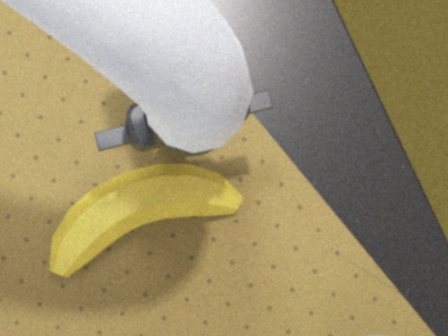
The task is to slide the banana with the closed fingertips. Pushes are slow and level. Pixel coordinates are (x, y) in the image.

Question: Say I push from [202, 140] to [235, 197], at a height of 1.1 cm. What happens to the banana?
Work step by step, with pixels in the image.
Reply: In the image, it goes mostly down.
The center of mass is at [137, 207].
The push's line passes right of the center of mass.
Pushing down, right of the center of mass, turns it clockwise.
Answer: It slides, and turns clockwise by about 15° (seen from above).
